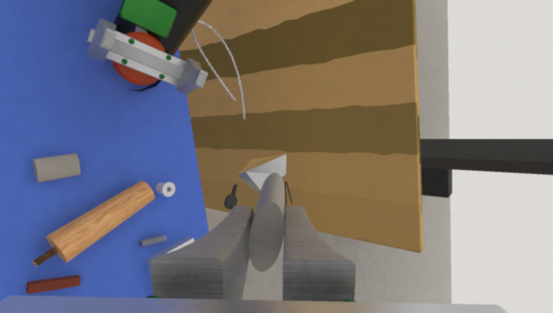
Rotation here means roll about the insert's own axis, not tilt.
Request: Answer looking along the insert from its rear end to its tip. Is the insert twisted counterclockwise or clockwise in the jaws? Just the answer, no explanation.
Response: Clockwise
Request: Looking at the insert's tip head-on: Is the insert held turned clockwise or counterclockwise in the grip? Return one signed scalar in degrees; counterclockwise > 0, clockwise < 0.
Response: 9
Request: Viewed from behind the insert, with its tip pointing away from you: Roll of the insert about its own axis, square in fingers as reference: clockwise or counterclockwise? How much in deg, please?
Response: Clockwise, 9 degrees
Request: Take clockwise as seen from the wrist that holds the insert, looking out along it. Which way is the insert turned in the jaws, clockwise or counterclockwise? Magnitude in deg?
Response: Clockwise, 9 degrees
